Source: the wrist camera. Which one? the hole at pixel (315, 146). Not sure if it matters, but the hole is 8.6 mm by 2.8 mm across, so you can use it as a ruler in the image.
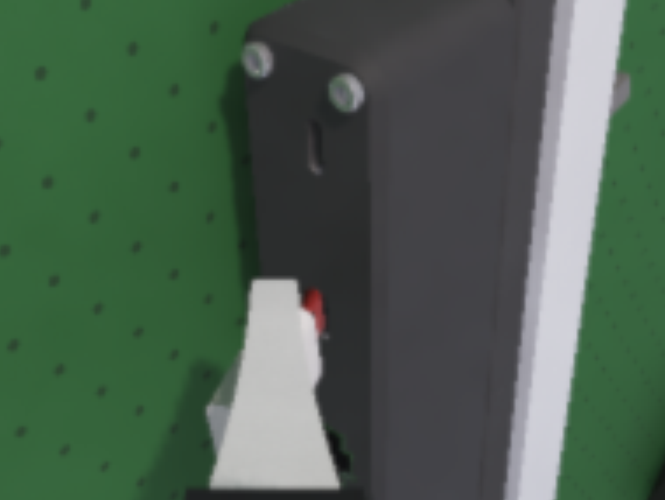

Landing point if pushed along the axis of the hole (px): (360, 275)
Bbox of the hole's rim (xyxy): [307, 119, 323, 173]
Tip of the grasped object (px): (315, 307)
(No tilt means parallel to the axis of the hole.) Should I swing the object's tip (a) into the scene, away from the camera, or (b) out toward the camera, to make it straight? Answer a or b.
b
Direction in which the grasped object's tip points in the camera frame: [0.41, -0.66, 0.62]
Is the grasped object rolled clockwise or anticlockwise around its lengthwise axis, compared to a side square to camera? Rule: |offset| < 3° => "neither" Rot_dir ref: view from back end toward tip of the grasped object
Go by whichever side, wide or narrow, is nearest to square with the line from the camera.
Anticlockwise
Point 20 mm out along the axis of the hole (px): (216, 205)
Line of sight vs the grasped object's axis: 49°
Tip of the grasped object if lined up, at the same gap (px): (265, 176)
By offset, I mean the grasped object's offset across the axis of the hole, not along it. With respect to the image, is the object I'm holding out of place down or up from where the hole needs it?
down
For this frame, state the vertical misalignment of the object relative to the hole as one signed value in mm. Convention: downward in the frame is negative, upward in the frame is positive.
-19.6 mm
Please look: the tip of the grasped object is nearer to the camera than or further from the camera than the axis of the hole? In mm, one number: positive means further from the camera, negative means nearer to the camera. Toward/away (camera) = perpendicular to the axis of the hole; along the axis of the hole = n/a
7.4
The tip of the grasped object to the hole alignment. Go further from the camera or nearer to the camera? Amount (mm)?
Nearer, 7.4 mm
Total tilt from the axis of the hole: 19°
